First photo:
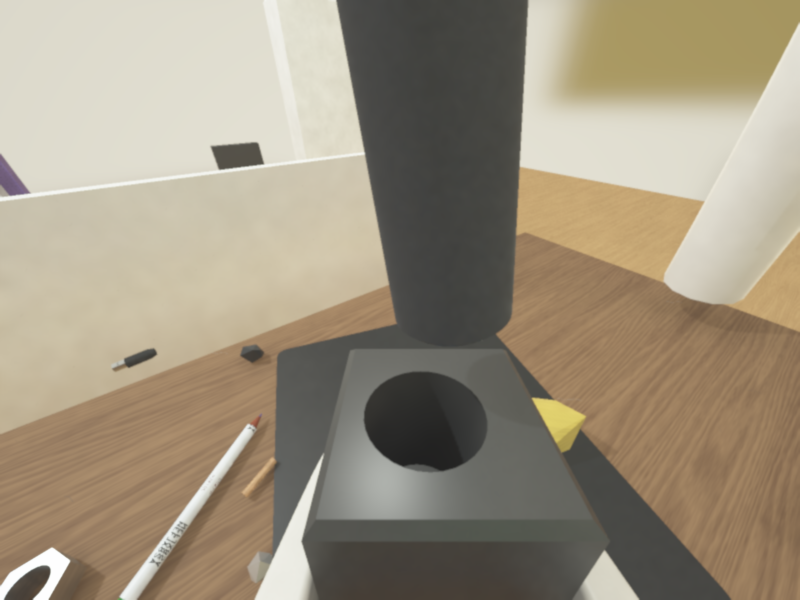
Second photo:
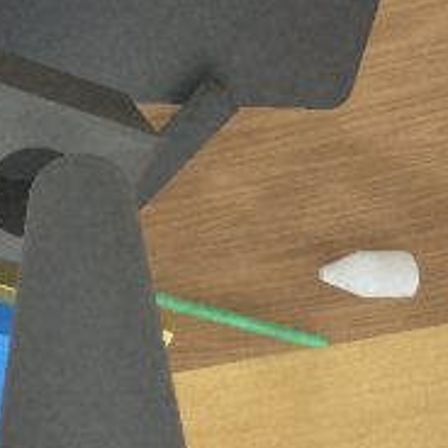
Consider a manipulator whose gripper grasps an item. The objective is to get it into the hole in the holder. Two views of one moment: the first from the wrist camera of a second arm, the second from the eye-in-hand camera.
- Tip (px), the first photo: (451,316)
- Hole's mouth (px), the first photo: (424,412)
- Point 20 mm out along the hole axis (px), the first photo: (429,331)
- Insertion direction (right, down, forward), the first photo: [0.00, 0.89, 0.45]
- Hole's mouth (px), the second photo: (34,194)
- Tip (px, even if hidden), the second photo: (81,198)
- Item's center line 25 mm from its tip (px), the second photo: (83,254)
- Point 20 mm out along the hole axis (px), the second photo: (44,232)
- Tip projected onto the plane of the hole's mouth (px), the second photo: (69,167)
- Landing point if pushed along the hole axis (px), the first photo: (445,380)

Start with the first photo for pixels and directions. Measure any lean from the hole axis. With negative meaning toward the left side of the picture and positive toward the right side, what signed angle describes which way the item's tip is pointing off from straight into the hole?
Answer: +8°

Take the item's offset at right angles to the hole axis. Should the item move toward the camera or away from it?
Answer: toward

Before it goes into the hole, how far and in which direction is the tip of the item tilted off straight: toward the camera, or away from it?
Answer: 4° away from the camera

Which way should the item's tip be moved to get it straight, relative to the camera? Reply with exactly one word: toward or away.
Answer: toward

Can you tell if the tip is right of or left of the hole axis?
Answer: Right

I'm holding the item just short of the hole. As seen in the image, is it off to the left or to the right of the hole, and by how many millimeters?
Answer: To the right, 4.1 mm

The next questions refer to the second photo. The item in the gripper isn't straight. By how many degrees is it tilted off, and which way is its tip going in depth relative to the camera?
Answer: 3°, tip away from the camera
